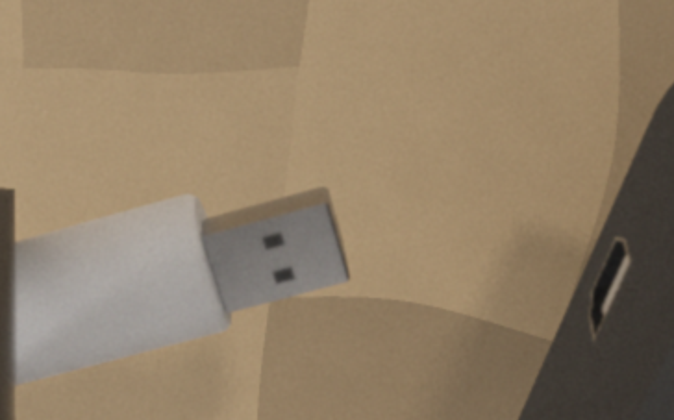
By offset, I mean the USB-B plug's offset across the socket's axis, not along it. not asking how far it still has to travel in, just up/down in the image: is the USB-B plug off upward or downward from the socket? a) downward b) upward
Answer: a
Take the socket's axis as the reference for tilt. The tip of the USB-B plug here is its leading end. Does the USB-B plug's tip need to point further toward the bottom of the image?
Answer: Yes
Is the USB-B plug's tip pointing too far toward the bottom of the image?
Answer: No
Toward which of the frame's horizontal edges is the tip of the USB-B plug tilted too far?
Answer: Toward the top edge
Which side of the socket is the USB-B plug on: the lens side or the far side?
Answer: the lens side
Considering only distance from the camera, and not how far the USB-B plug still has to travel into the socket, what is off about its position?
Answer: It is too close to the camera
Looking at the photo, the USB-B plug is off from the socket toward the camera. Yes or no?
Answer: Yes
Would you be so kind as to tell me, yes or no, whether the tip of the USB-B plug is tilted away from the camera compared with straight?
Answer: No
